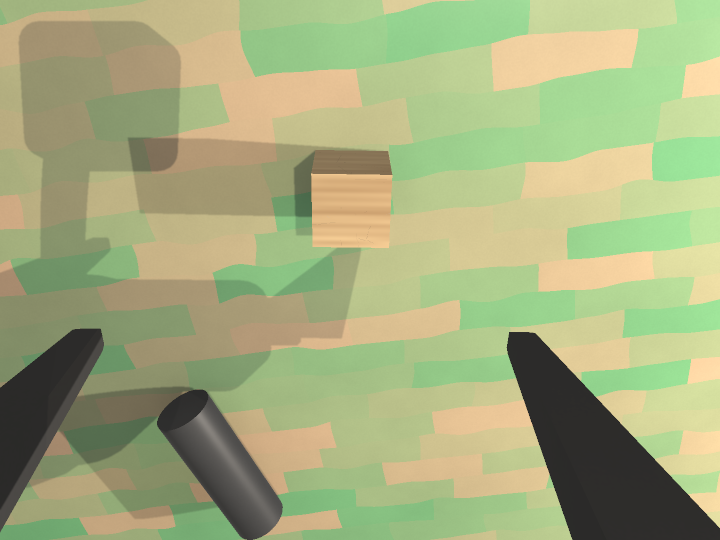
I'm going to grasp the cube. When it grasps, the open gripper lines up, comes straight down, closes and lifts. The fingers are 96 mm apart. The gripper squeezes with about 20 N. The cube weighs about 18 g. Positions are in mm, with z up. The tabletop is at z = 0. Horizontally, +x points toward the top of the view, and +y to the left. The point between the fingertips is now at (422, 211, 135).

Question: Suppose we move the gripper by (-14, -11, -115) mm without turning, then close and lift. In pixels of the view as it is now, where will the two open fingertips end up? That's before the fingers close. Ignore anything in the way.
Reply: (236, 207) and (468, 210)

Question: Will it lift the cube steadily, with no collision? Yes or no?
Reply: Yes

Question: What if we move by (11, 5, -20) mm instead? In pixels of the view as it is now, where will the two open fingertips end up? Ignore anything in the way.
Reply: (102, 259) and (476, 262)

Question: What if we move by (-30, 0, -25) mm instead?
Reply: (153, 374) and (477, 376)

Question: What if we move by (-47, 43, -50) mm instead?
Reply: (56, 368) and (336, 370)
